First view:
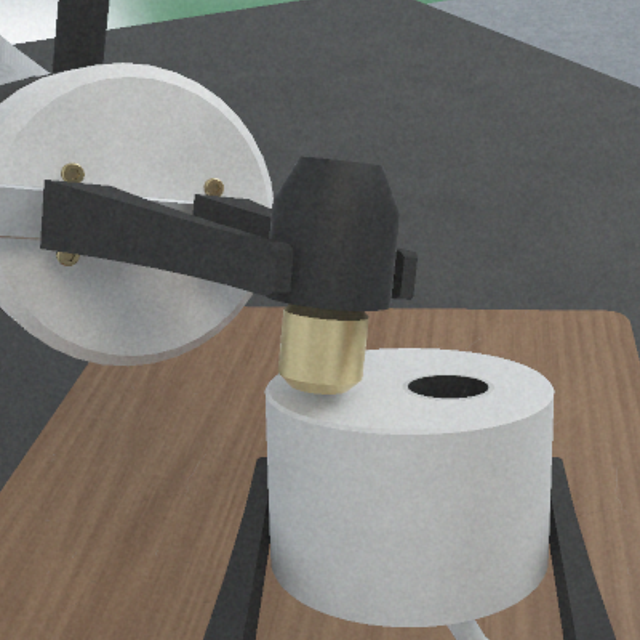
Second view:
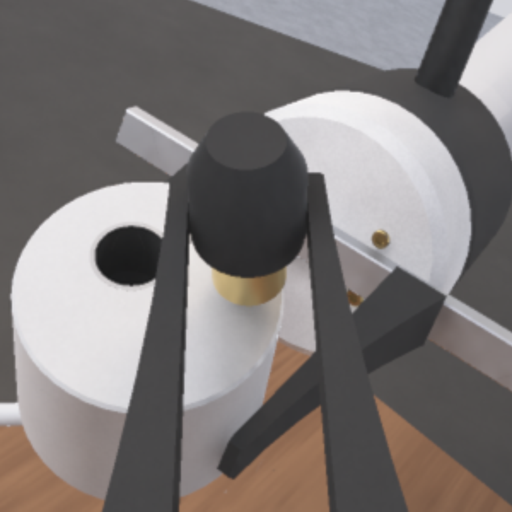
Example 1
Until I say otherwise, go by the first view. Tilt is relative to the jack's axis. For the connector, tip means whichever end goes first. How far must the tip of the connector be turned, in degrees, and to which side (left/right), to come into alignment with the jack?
6.4 degrees, right

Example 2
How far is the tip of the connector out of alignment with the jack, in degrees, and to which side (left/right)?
6.4 degrees, left

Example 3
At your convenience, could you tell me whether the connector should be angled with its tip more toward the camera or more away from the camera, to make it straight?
Away

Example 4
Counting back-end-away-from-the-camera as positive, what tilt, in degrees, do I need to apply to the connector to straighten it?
-3.8 degrees

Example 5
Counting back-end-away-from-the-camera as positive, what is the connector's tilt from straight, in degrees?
3.8 degrees

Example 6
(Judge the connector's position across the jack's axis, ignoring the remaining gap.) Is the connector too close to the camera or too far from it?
Too close

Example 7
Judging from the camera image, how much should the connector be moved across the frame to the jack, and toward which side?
21.2 mm toward the right

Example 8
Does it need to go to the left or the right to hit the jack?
right

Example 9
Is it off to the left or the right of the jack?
left
